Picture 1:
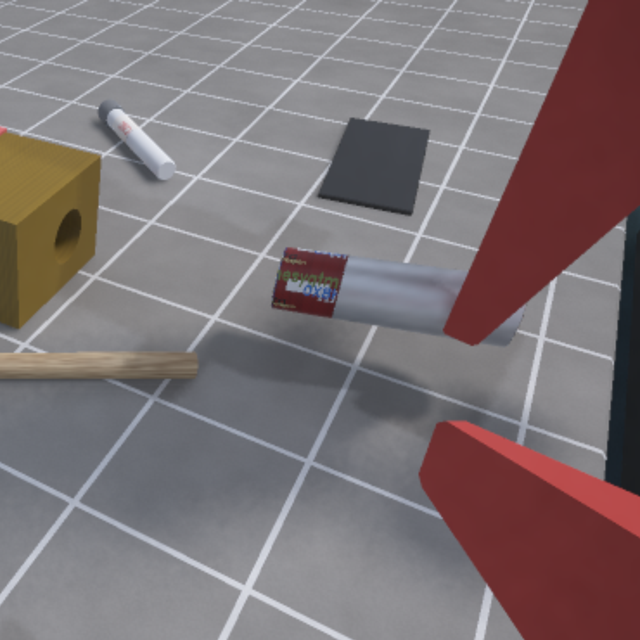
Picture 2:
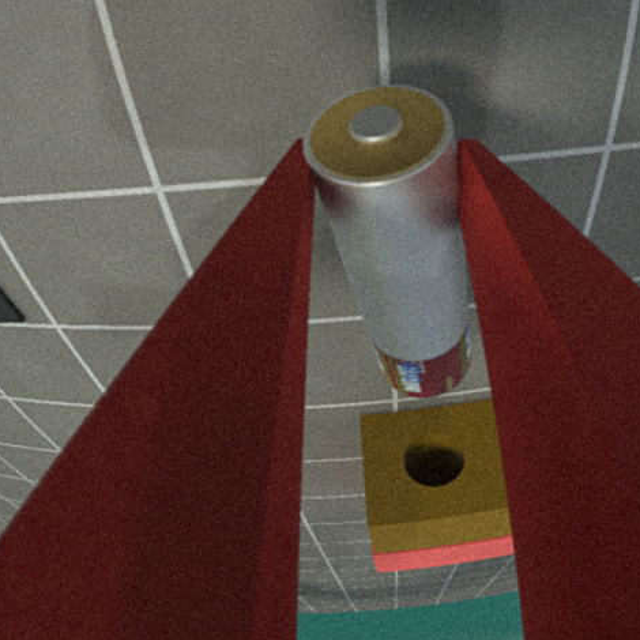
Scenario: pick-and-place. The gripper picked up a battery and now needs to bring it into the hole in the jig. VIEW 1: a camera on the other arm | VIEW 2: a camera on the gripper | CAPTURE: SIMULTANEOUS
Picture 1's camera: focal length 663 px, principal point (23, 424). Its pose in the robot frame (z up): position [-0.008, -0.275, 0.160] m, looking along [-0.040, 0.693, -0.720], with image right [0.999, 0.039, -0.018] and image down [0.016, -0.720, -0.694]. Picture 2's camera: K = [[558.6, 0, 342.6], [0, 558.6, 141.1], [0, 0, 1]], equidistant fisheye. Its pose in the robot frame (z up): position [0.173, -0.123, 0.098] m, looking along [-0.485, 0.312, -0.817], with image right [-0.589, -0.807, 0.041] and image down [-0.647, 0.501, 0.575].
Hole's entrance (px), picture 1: (68, 236)
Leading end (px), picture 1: (278, 277)
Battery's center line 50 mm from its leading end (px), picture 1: (442, 302)
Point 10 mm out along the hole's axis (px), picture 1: (90, 243)
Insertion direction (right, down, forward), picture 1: [-0.84, -0.37, 0.38]
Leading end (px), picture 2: (425, 357)
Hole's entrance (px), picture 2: (434, 459)
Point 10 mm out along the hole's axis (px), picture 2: (435, 449)
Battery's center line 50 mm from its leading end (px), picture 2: (397, 221)
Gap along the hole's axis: 80.6 mm
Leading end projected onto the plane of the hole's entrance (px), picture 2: (422, 475)
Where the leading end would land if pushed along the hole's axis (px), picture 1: (74, 218)
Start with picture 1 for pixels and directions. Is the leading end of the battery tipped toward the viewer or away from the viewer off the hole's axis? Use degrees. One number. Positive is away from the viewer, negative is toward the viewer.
-2.4
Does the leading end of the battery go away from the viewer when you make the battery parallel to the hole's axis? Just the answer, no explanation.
Yes
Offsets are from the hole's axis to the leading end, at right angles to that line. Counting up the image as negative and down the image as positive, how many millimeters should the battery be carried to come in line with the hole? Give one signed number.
+7.4 mm
